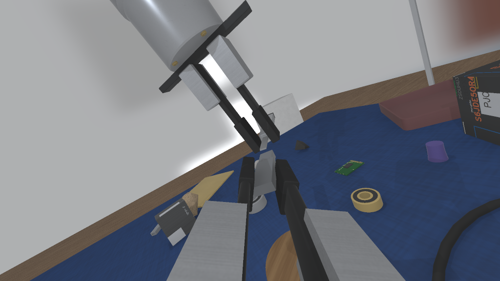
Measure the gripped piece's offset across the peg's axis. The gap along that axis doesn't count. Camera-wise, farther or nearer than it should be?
Farther

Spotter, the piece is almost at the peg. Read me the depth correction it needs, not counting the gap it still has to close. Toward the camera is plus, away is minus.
+3 mm

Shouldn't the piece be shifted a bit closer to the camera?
Yes

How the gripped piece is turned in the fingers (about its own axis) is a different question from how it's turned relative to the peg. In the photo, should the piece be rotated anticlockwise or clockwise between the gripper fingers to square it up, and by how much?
It should be rotated 31° clockwise between the fingers.

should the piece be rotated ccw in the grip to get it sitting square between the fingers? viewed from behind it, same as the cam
no

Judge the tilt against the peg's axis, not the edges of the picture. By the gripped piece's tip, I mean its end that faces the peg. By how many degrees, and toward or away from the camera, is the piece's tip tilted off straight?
3 degrees, away from the camera.

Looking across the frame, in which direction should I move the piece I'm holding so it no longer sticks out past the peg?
To the left.
